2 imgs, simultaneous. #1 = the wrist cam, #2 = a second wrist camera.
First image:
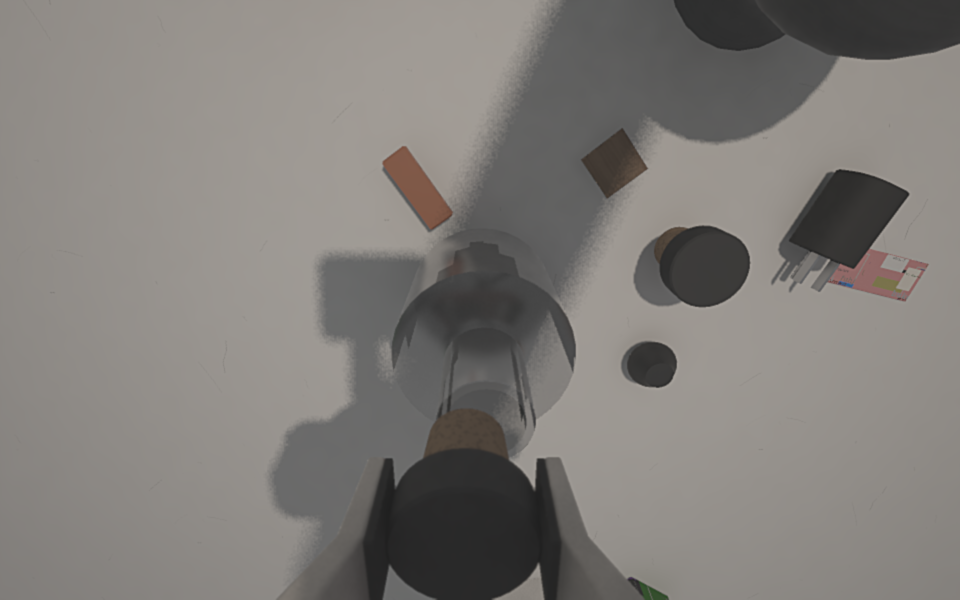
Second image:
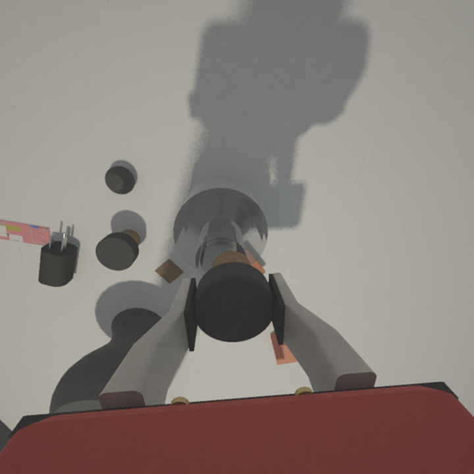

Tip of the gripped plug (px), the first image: [466, 440]
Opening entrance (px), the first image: [486, 424]
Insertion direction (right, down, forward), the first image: [0.00, -0.37, 0.93]
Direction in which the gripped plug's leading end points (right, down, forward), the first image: [0.00, -0.37, 0.93]
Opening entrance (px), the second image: [221, 260]
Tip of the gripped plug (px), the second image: [231, 268]
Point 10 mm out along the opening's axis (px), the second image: [221, 267]
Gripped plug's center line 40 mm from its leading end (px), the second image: [234, 307]
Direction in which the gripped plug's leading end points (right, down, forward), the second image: [-0.06, -0.37, 0.93]
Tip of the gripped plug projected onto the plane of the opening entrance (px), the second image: [230, 261]
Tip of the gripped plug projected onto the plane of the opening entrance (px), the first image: [467, 421]
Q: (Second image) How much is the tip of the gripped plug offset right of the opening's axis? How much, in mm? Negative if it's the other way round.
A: 7
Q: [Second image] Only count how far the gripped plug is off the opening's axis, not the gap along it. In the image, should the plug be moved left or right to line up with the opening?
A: Left
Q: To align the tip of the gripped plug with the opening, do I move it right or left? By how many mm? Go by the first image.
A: Right, 7 mm
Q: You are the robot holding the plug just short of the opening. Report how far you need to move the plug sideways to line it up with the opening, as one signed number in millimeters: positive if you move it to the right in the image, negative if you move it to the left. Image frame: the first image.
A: +7 mm
